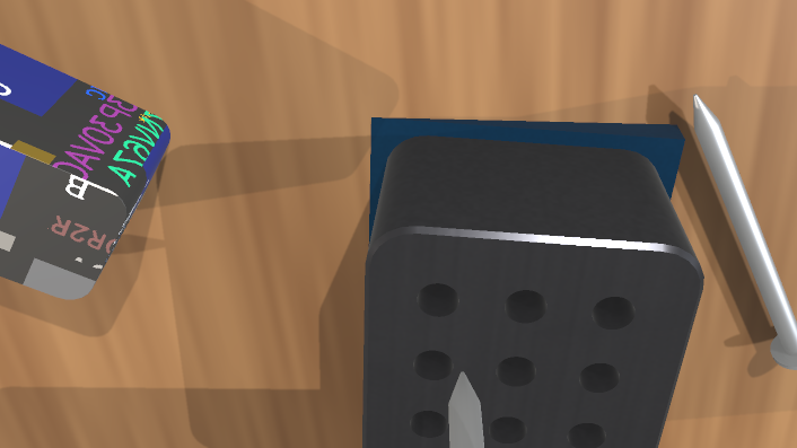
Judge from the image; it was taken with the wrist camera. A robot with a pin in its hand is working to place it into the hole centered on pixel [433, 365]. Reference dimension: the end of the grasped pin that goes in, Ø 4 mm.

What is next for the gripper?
Tilt the pin's back end 3° left and 6° farther from the camera, pivoting on its tip. Move the pin 4 mm left and 5 mm farther from the camera. Then slide it straight in.
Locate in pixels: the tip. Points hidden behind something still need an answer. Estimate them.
x=462, y=373
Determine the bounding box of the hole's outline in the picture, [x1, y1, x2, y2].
[413, 350, 453, 380]
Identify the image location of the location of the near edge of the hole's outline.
x=433, y=350
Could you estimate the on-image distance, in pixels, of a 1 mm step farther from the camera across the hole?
5.2
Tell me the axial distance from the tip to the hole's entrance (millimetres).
7 mm
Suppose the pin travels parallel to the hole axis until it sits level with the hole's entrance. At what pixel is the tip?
x=462, y=338
